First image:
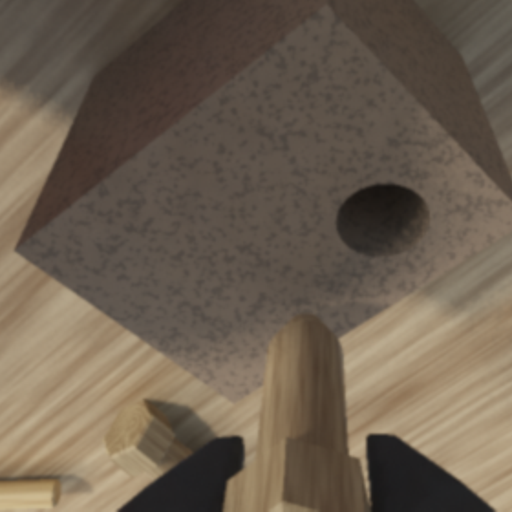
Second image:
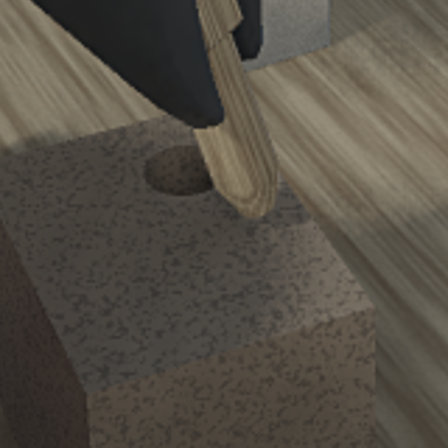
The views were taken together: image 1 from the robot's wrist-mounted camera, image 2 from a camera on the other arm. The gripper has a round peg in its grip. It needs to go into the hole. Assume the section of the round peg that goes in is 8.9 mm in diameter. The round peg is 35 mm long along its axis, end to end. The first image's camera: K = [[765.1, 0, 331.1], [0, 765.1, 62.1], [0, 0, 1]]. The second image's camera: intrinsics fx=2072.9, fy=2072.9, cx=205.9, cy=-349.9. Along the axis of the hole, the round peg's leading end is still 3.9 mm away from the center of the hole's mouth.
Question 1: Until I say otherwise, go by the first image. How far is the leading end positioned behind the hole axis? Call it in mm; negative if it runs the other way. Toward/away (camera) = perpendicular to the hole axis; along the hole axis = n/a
12.9
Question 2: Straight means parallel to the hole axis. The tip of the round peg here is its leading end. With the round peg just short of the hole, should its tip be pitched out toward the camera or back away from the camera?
Out toward the camera
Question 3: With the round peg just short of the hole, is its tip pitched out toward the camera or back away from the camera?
Back away from the camera
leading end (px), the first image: (305, 331)
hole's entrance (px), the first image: (383, 221)
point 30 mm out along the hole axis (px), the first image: (419, 458)
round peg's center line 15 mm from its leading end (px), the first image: (303, 412)
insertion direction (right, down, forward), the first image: [-0.04, -0.48, 0.88]
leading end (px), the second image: (258, 205)
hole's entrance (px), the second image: (184, 170)
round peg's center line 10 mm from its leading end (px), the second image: (234, 141)
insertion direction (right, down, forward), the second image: [0.04, 0.92, 0.38]
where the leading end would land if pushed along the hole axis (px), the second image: (259, 230)
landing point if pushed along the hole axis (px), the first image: (305, 306)
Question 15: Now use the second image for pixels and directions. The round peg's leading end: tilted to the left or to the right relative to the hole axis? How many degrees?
right, 16.1°
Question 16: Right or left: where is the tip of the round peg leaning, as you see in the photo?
right
